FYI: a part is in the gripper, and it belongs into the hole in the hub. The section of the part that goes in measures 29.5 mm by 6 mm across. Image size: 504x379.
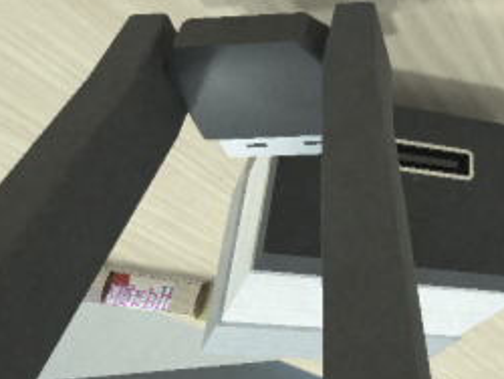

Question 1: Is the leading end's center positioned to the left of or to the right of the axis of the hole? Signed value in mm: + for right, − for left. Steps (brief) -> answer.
Leading end at (293, 144), hole at (416, 157)
Gap along the axis ≈ 11.2 mm
Pushed straight in, it lands at (283, 163)
Its miss has a component of 130.5 px left
Scale that way ≈ 3.97 px/mm
Offset = 130.5 / 3.97 = 32.9 mm
=> -32.9
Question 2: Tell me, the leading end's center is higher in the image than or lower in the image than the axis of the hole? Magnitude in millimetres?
Lower, 7.7 mm
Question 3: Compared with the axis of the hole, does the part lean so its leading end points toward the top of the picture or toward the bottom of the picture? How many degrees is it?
Down, 8 degrees
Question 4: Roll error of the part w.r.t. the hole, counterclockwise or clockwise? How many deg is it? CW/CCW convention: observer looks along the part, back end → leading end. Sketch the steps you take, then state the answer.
Across its leading end, its midline runs from (230, 147) to (357, 141)
Matched to the hole, that would run from (229, 150) to (357, 138)
So it's rolled about 3° clockwise
=> Clockwise, 3 degrees
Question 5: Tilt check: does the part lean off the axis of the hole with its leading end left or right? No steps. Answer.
Right
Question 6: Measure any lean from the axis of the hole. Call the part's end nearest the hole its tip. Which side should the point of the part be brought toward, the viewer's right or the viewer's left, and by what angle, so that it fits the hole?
The viewer's left, 28°
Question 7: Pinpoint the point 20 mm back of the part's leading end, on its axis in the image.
(268, 89)
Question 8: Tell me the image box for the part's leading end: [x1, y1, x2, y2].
[226, 130, 359, 158]
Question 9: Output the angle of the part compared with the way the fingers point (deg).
90 degrees
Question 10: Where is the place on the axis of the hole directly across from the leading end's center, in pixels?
(431, 139)
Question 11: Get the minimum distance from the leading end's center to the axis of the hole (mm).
33.7 mm
